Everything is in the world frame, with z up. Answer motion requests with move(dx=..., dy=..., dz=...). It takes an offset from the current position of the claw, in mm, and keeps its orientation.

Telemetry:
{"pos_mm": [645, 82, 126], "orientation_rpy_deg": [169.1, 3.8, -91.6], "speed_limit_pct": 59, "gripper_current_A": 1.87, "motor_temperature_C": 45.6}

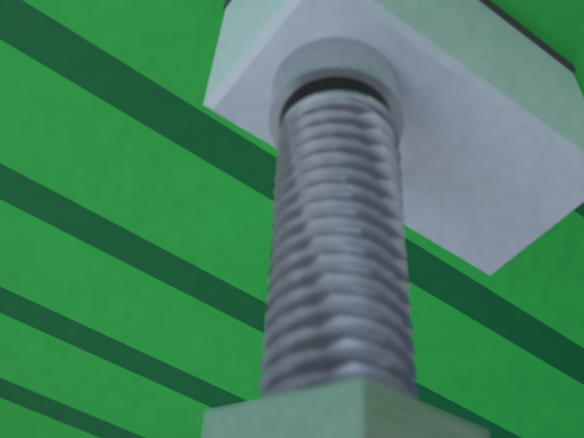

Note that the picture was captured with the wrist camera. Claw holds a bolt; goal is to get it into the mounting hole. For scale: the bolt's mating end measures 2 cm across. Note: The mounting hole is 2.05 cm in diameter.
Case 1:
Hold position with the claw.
move(dx=0, dy=0, dz=0)
